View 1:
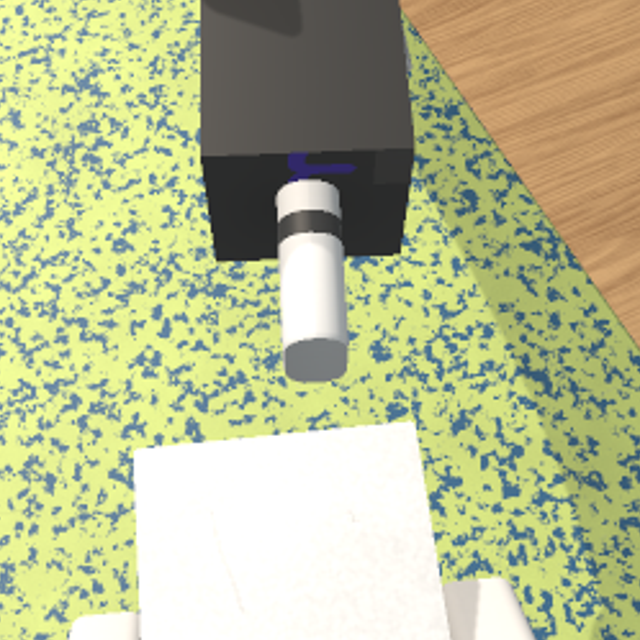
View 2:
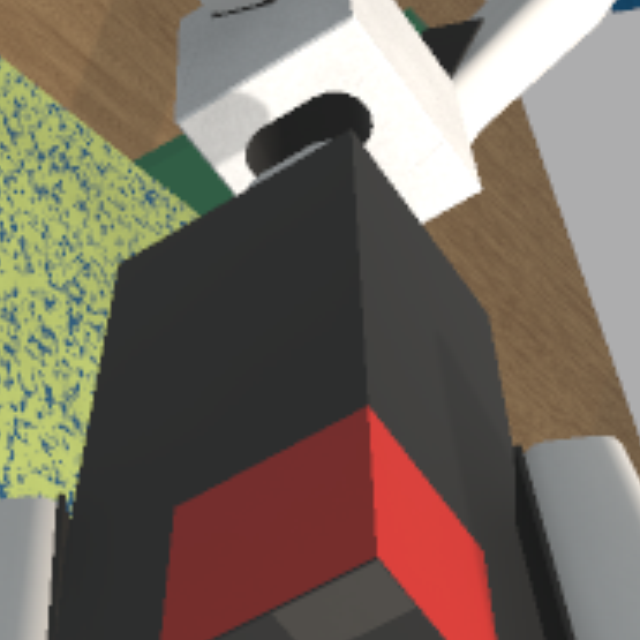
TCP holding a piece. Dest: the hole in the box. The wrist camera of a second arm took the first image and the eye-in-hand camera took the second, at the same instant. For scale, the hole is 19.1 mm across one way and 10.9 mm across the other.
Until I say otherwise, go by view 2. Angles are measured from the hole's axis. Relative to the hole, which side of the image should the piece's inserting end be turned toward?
Left
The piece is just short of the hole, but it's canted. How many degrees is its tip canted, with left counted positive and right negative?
-2°
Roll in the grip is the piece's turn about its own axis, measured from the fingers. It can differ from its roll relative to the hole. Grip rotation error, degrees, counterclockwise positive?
+29°
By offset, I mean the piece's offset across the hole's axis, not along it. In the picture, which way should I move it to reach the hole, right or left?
right
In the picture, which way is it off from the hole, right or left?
left
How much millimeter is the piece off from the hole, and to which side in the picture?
1.2 mm to the left
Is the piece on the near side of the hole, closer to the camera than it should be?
Yes
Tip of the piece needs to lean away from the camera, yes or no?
No
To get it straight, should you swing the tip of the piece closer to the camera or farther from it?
closer
